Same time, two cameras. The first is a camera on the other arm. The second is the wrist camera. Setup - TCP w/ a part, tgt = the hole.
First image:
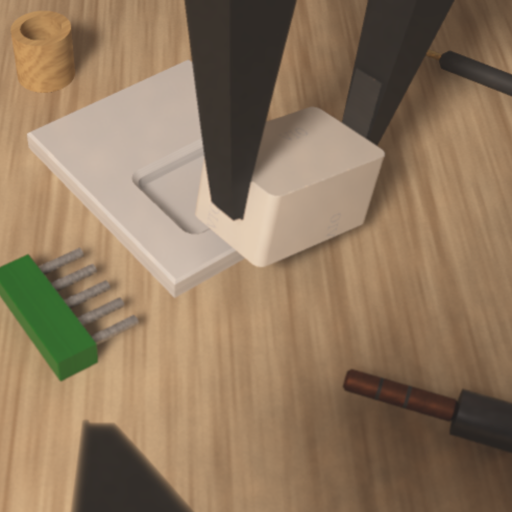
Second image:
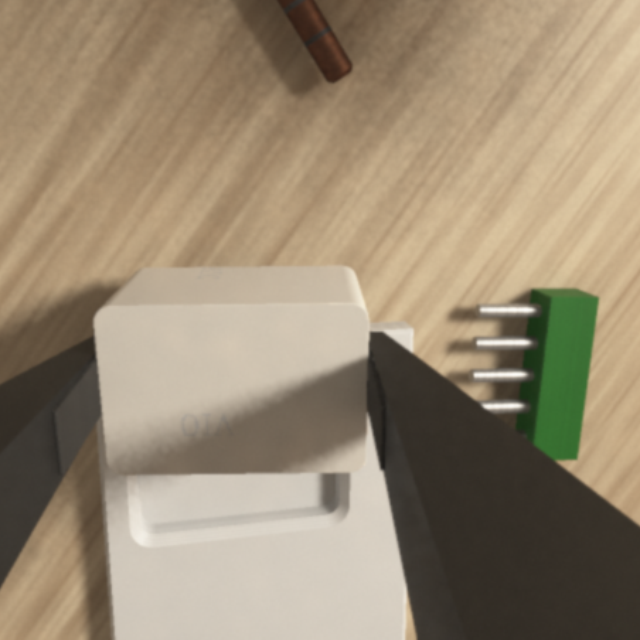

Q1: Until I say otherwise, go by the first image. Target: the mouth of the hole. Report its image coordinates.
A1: (219, 174)
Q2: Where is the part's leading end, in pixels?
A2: (280, 217)
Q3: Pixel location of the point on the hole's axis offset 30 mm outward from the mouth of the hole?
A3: (223, 100)
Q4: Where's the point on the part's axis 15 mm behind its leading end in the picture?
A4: (289, 176)
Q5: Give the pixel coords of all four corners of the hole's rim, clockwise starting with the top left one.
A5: (134, 176), (242, 122), (304, 172), (192, 232)
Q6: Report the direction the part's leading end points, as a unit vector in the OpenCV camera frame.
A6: [-0.08, 0.74, 0.67]
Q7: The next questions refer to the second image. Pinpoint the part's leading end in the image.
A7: (246, 339)
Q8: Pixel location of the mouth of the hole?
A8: (241, 465)
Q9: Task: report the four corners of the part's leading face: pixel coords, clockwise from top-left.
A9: (130, 267), (356, 265), (355, 407), (141, 409)
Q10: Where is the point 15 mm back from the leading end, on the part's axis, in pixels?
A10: (239, 369)
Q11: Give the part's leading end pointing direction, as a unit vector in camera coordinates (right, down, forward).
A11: [-0.01, -0.24, 0.97]
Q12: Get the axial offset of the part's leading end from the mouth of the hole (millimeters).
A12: 5.7 mm
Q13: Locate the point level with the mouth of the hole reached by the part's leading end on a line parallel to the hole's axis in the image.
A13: (243, 331)
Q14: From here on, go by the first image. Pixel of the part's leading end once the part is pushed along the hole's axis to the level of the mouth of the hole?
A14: (278, 230)
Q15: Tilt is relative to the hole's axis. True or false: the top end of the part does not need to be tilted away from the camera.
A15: True
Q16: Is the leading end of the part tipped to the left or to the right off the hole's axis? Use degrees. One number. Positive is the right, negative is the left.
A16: -5
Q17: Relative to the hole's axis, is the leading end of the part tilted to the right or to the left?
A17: left
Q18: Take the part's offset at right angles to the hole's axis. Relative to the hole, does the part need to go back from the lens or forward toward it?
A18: Back from the lens, 23.3 mm.
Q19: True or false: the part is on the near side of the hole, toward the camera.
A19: True
